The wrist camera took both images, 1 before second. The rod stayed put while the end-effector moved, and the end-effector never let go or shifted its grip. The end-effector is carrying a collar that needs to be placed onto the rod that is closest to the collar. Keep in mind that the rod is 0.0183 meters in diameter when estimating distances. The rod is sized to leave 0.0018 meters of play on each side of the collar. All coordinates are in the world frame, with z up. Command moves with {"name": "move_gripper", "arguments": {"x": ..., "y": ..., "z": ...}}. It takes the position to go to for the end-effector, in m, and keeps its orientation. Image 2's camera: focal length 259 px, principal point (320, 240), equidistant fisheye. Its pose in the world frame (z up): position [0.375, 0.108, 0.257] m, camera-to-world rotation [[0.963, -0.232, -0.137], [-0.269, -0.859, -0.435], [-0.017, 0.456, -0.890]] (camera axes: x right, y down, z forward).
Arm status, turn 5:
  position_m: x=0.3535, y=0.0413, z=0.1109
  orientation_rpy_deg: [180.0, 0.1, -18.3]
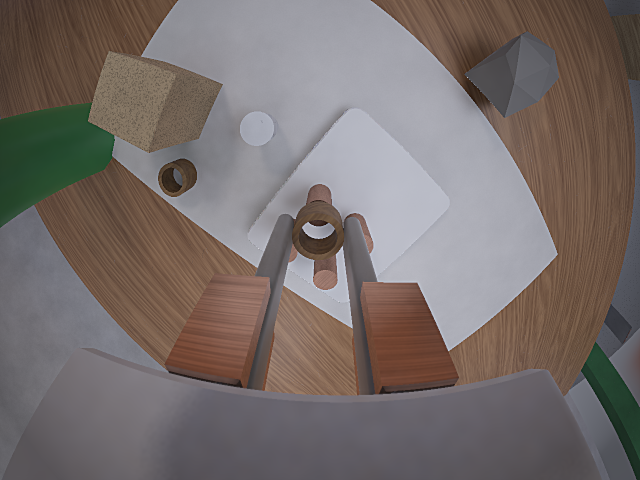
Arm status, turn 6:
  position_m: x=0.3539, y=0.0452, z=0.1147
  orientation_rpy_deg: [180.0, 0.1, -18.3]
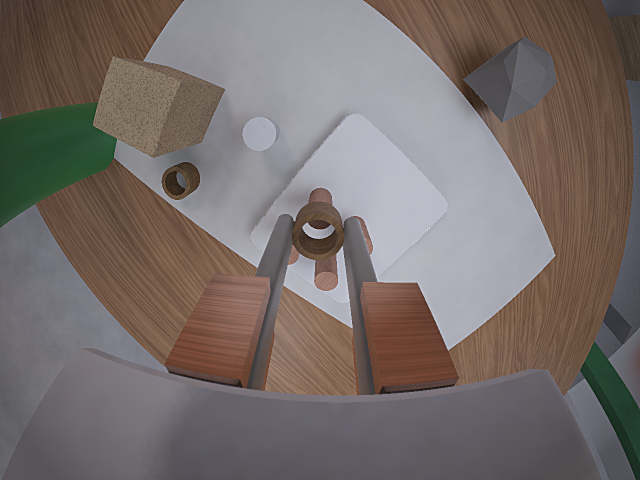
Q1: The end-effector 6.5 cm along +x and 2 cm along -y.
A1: {"name": "move_gripper", "arguments": {"x": 0.4189, "y": 0.0252, "z": 0.1147}}

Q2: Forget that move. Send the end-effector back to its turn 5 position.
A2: {"name": "move_gripper", "arguments": {"x": 0.3535, "y": 0.0413, "z": 0.1109}}

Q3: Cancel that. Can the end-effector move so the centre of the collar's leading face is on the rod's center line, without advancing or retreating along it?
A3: {"name": "move_gripper", "arguments": {"x": 0.3548, "y": 0.0463, "z": 0.1147}}
